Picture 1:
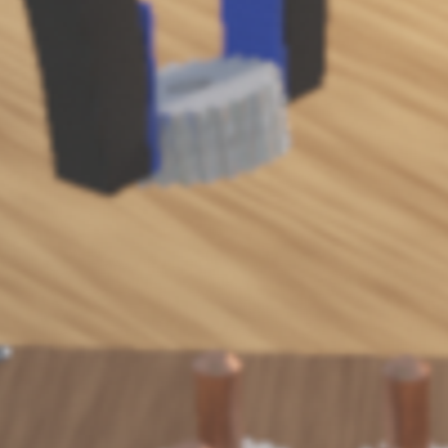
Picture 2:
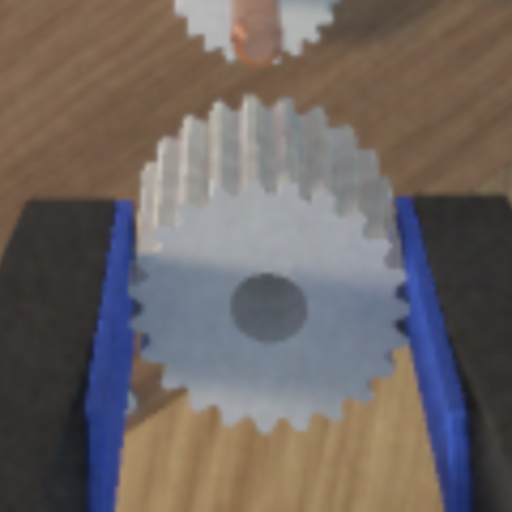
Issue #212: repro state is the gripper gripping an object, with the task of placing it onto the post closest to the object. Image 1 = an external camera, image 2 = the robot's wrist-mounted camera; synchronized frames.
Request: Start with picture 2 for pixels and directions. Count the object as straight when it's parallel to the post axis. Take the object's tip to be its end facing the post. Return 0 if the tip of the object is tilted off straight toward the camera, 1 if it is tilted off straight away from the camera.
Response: 0
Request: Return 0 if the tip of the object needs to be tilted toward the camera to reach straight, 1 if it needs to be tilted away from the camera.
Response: 1
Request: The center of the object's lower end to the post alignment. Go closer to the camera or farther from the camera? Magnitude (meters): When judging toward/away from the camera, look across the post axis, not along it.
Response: 0.001 m closer
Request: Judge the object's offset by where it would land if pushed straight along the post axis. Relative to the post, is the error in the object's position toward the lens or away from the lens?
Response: Away from the lens
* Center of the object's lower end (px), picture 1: [202, 156]
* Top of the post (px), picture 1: [216, 355]
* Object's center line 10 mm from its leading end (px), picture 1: [191, 94]
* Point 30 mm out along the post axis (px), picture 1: [209, 182]
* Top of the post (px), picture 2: [257, 45]
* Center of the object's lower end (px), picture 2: [265, 212]
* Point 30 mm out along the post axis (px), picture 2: [264, 178]
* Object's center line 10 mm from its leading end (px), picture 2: [268, 295]
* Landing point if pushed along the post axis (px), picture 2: [257, 55]
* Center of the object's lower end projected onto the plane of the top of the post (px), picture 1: [210, 352]
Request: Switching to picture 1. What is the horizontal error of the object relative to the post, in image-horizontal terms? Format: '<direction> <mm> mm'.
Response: left 1 mm
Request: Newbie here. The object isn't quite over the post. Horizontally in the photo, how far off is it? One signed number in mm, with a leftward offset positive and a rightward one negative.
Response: +1 mm
